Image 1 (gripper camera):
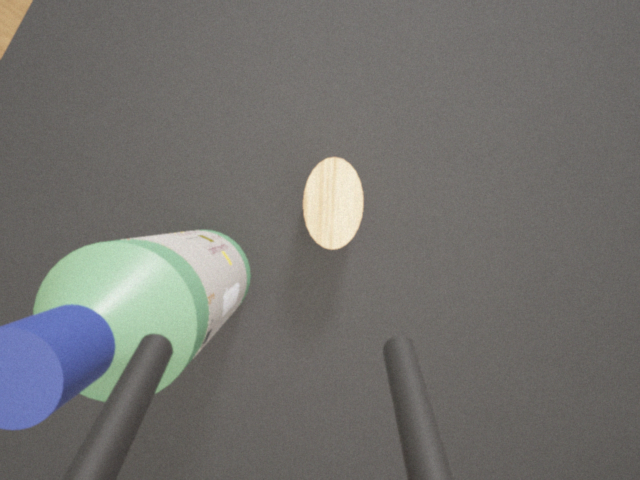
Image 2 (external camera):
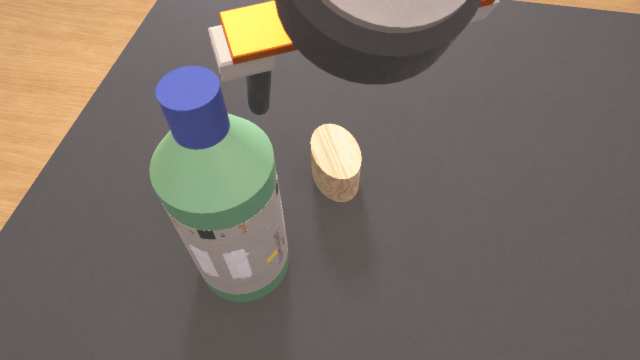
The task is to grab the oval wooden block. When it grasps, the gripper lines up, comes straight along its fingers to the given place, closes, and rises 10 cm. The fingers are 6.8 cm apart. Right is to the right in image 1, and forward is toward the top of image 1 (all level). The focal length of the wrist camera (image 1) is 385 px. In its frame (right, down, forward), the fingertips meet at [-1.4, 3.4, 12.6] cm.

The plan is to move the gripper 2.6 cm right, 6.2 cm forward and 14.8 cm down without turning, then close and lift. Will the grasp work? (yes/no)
yes
